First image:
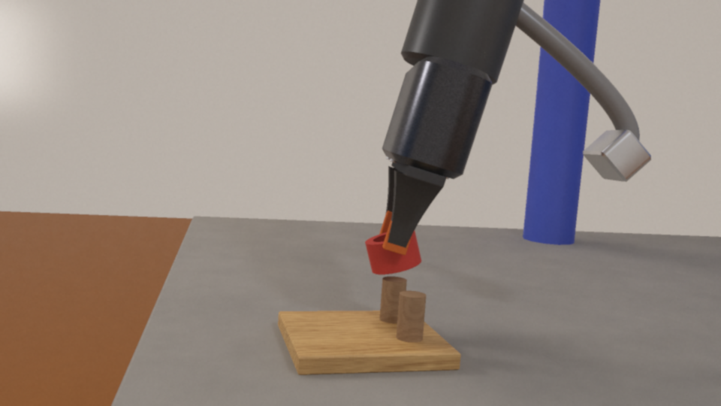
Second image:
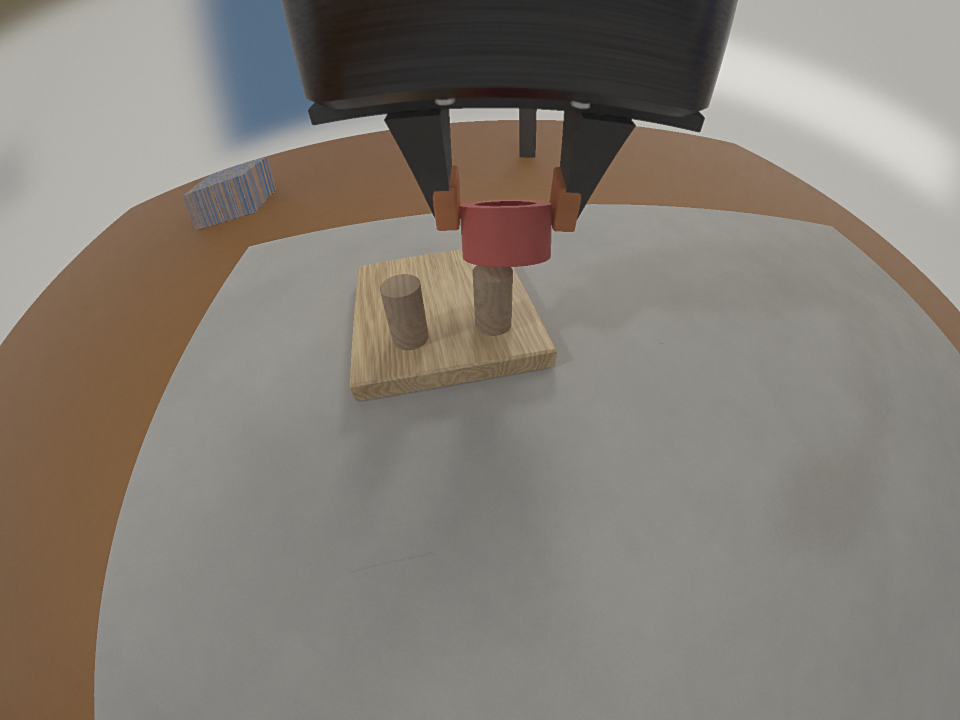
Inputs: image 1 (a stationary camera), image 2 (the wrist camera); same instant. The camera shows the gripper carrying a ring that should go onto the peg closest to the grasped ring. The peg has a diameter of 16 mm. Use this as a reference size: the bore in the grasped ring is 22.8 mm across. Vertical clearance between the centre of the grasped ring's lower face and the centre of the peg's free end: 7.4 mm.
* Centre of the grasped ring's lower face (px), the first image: (396, 266)
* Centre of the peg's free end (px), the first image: (394, 279)
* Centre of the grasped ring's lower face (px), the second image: (506, 256)
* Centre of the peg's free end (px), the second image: (492, 271)
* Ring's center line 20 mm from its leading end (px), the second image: (505, 204)
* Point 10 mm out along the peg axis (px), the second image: (492, 249)
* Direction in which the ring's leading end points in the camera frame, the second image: [0.05, 0.88, 0.48]
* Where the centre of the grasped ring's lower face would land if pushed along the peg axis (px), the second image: (506, 272)
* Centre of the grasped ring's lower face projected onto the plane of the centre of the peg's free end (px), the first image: (395, 277)
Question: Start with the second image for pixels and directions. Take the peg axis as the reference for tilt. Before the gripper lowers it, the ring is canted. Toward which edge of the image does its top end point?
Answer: Left
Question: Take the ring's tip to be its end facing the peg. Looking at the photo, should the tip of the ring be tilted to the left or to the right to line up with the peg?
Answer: To the left.
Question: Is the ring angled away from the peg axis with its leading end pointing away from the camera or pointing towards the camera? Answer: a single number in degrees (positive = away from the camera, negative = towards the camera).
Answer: -17
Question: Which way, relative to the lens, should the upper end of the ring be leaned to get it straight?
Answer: Toward the lens
